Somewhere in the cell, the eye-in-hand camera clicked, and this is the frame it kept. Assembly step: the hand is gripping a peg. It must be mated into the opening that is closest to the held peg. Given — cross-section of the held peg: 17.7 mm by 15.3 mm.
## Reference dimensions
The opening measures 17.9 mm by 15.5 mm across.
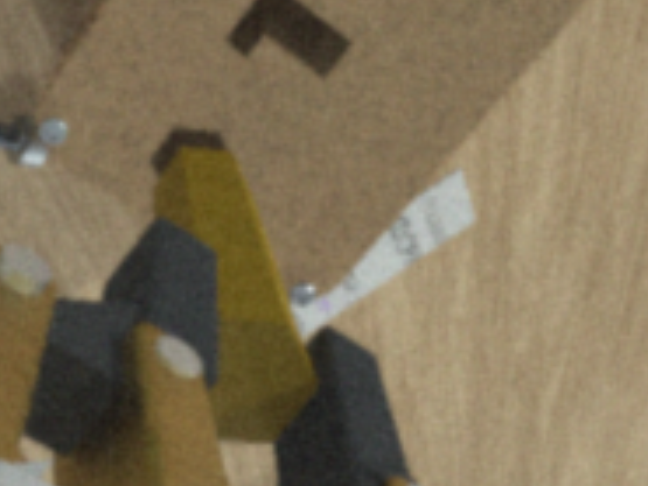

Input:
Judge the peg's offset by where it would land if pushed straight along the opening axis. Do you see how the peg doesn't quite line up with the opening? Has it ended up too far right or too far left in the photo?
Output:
It's ended up too far right.
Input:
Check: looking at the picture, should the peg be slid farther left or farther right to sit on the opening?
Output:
Farther left
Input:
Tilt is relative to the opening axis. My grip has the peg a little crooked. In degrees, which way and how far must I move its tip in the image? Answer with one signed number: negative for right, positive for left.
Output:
-4°
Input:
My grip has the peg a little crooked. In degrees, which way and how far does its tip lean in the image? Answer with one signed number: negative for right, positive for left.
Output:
4°
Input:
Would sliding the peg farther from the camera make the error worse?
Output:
No
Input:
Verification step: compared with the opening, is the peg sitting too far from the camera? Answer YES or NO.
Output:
NO
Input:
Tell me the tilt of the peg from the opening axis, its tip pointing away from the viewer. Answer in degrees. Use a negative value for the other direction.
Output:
4
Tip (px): [202, 191]
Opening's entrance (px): [193, 167]
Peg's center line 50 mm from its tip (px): [226, 312]
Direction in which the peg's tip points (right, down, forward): [-0.09, -0.39, 0.92]
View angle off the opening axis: 21°
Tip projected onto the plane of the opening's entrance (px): [203, 153]
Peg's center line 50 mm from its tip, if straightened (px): [201, 337]
